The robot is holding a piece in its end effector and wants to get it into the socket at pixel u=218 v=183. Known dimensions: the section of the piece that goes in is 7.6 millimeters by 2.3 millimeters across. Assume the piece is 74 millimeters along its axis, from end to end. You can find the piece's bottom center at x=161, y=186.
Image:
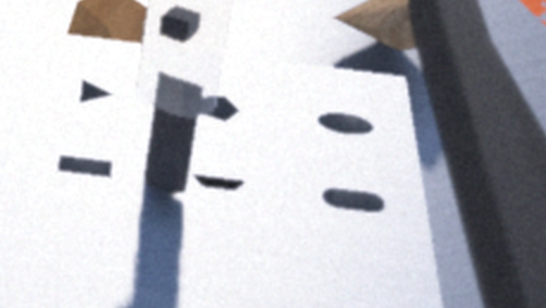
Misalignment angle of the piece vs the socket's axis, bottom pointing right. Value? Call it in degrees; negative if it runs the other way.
2

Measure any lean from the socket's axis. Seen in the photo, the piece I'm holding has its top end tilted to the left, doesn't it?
Yes

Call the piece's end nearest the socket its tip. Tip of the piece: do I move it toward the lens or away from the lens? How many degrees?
Away from the lens, 10°

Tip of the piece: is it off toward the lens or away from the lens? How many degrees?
Toward the lens, 10°

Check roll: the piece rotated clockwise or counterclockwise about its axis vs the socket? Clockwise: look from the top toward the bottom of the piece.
Clockwise

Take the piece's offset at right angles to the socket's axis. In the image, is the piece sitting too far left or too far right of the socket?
Left

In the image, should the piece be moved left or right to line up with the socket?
Right

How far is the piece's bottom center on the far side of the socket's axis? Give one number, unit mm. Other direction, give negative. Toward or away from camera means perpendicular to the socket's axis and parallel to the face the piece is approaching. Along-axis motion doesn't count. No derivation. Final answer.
-4.2

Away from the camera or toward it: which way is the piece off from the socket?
toward

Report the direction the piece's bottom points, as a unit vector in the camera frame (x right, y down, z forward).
[-0.08, 0.89, 0.46]

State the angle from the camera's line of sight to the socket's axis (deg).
48°

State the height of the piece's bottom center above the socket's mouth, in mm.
0.6 mm

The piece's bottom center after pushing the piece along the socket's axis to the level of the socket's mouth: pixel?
x=161, y=189
